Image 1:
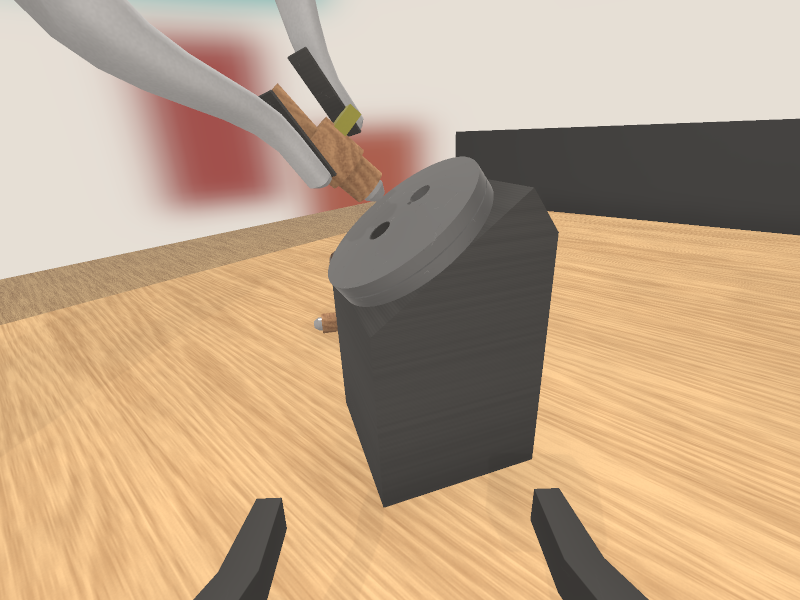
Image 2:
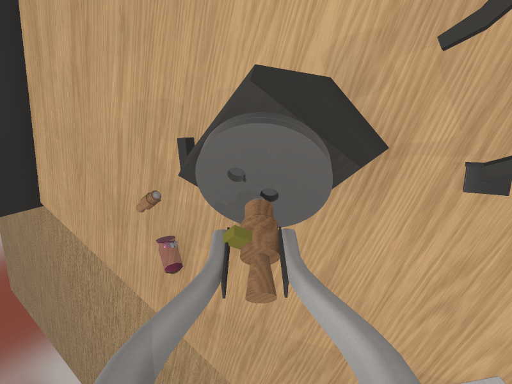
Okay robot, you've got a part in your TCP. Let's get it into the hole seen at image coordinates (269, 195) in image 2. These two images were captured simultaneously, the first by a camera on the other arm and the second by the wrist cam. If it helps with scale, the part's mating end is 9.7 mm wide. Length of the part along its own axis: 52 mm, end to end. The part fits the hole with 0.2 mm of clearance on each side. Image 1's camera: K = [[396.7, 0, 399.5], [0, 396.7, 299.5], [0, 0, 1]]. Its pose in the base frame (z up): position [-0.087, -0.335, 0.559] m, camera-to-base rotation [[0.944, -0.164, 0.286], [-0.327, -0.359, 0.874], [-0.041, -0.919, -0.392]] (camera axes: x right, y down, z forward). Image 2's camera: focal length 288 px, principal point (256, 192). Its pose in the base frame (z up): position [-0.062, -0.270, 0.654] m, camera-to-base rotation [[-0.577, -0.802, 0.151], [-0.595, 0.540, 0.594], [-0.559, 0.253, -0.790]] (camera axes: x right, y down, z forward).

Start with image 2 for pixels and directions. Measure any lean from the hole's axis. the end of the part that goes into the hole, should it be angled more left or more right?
right

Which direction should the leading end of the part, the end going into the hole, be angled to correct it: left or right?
right

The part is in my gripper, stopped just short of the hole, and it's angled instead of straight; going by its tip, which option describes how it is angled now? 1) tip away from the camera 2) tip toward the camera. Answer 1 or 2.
2

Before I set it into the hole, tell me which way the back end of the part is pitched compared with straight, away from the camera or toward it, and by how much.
Away from the camera by 8°

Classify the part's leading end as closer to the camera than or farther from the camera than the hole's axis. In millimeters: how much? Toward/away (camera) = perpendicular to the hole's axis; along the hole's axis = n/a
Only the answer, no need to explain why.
Closer, 7.5 mm
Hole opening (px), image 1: (379, 230)
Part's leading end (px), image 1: (380, 196)
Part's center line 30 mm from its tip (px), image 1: (318, 144)
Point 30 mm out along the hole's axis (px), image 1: (331, 173)
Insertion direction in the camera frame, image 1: [0.59, 0.64, 0.49]
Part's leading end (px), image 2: (258, 198)
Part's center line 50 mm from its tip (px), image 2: (261, 294)
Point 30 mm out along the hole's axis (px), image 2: (264, 237)
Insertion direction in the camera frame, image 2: [0.11, -0.68, 0.73]
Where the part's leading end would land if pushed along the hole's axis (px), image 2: (260, 184)
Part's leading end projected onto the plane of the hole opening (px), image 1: (397, 217)
